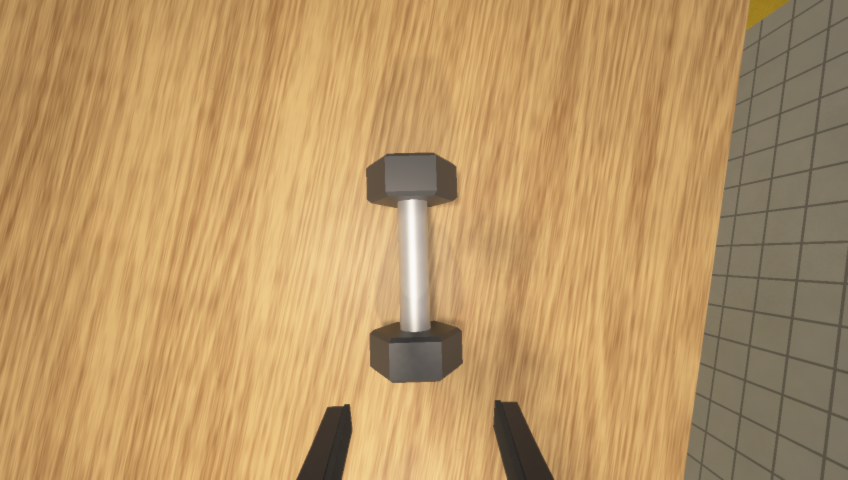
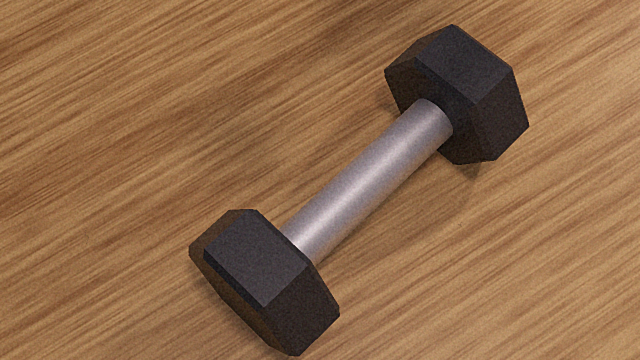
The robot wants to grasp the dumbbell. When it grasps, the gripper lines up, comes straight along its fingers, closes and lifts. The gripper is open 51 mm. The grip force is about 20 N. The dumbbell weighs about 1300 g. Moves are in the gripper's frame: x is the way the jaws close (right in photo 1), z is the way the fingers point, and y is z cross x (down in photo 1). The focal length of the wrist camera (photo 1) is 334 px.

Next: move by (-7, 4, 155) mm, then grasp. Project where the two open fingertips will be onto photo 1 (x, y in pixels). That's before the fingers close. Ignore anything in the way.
(379, 266) and (442, 265)

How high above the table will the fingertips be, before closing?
28 mm

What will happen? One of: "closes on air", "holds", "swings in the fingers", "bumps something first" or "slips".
holds

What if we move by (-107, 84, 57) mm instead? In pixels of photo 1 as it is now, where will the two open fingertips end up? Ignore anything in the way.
(199, 457) and (286, 455)
